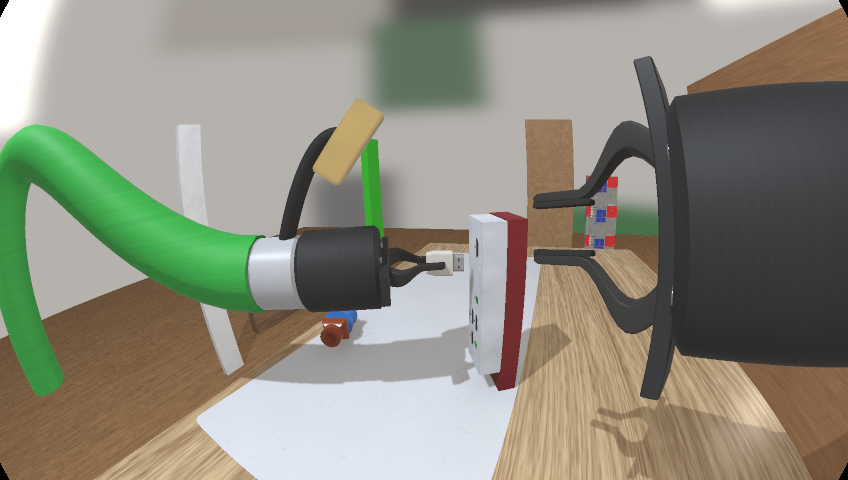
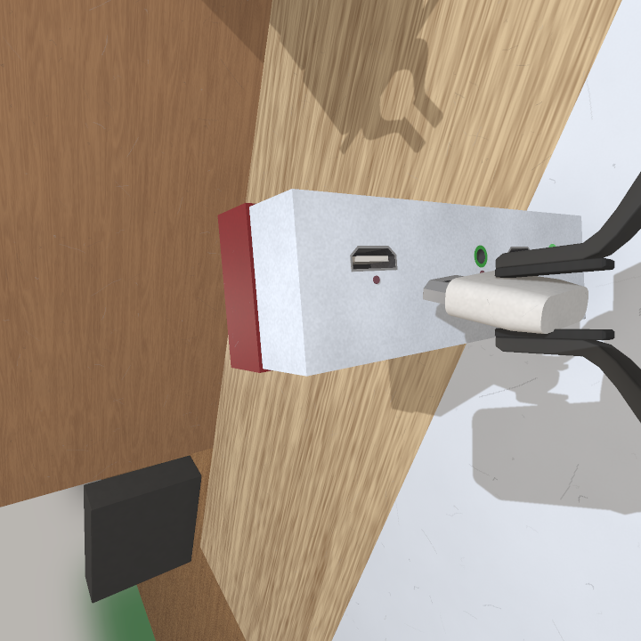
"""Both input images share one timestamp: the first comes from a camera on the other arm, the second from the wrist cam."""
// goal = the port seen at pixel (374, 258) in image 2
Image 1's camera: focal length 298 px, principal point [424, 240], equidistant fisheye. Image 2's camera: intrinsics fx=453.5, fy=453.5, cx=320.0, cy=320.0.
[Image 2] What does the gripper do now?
Tilt the held HDMI connector's rear end 12 deg up in the image, pivoting on its tip. Roll it 5 deg clockwise, as seen from its rear end. Shift the held HDMI connector 8.6 mm up in the image and 13.4 mm towards the camera. Then push it straight in.
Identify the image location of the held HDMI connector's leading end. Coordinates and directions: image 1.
[464, 263]
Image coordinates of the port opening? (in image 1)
[477, 248]
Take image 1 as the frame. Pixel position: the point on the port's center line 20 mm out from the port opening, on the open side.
[452, 250]
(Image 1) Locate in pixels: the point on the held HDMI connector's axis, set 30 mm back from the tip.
[427, 263]
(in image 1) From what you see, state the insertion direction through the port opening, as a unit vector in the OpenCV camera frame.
[0.99, -0.07, 0.10]
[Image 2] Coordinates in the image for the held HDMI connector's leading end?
[441, 286]
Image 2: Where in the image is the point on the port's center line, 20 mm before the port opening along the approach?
[440, 247]
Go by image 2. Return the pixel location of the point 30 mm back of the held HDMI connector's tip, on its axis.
[562, 309]
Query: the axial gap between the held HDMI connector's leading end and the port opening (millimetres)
8.9 mm
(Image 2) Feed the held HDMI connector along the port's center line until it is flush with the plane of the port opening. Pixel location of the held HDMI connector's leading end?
[414, 288]
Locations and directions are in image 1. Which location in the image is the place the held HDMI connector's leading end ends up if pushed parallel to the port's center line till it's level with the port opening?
[474, 262]
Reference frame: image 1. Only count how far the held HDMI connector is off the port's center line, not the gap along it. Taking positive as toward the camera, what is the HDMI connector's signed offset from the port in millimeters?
-11.7 mm
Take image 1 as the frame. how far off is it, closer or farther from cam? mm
farther, 11.7 mm
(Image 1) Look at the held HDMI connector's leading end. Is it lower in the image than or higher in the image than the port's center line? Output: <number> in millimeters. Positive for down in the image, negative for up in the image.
10.9
